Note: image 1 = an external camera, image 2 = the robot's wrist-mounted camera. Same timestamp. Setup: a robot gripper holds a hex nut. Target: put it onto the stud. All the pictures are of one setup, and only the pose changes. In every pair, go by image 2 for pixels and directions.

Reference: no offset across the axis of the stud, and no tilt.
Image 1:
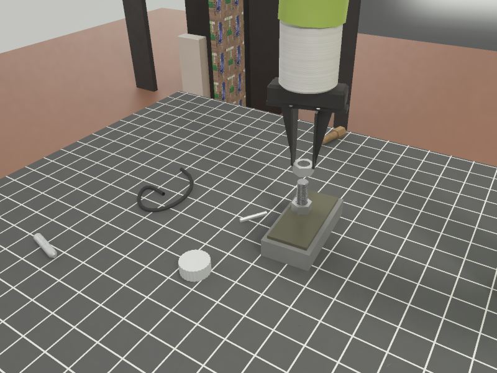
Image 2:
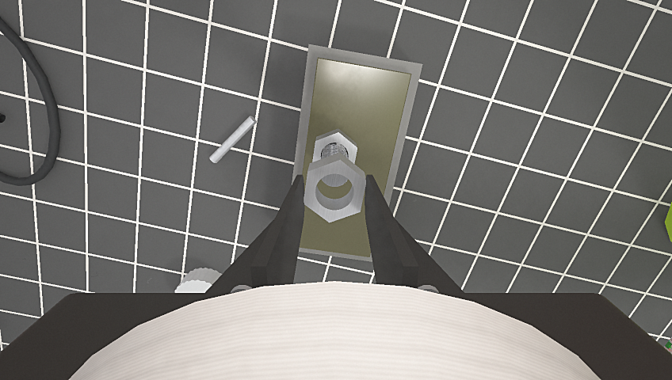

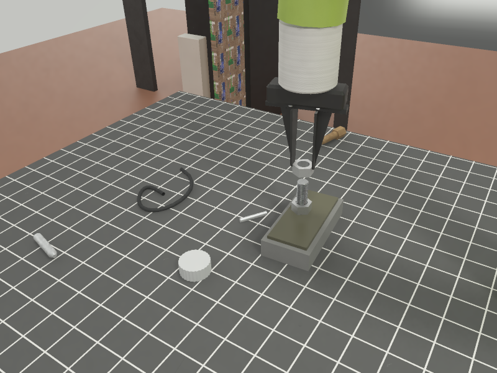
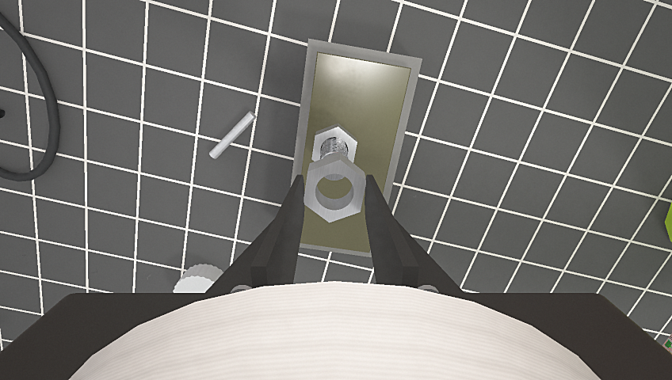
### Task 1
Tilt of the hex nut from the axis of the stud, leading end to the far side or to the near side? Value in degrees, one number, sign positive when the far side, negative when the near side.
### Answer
0
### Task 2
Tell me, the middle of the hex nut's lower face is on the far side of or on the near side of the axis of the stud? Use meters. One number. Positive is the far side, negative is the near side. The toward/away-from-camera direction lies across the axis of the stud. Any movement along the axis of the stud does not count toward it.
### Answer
0.003

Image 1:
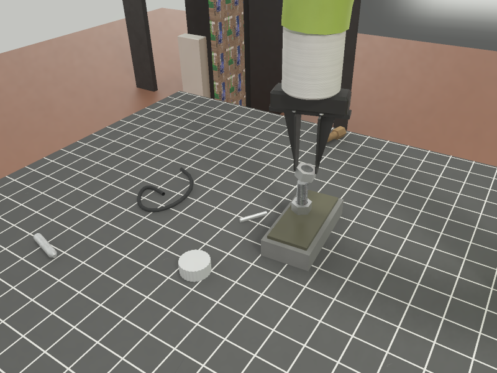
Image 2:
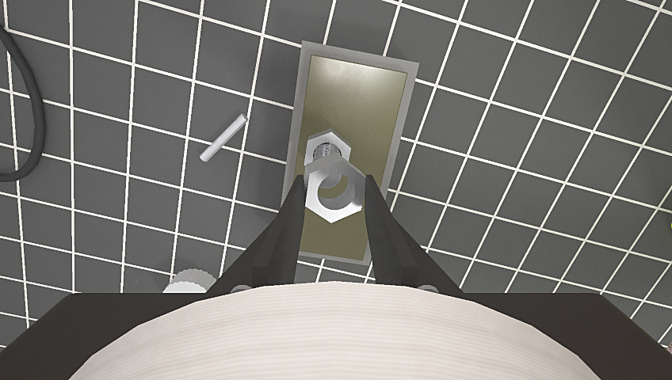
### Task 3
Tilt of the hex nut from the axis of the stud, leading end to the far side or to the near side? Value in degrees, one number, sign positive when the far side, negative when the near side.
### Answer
-1
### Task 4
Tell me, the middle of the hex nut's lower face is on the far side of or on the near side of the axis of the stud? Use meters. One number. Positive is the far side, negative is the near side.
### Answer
0.001

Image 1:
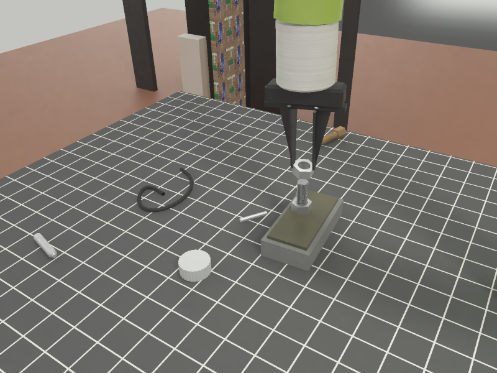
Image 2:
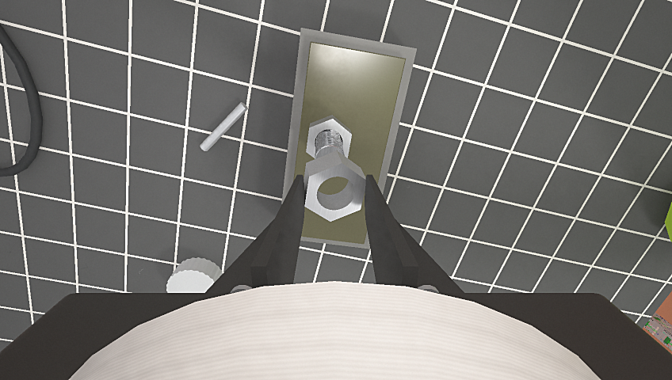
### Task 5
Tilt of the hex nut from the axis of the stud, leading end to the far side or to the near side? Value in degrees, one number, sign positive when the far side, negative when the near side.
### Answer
-9
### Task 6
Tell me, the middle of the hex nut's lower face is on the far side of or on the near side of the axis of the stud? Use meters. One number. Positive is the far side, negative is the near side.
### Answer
0.004

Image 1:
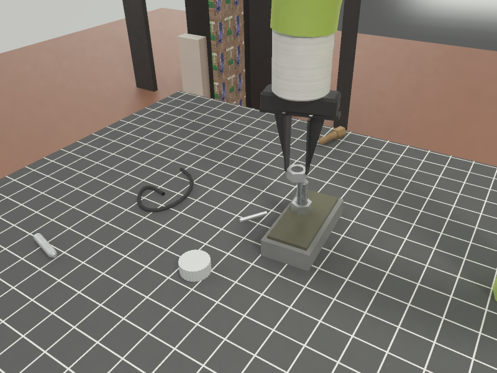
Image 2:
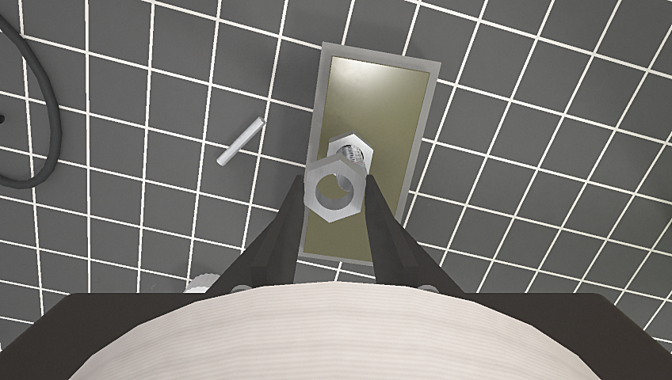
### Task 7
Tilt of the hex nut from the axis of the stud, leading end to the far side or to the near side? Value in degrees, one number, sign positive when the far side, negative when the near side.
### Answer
0
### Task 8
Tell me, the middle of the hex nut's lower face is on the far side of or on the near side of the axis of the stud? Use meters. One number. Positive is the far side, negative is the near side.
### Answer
0.000
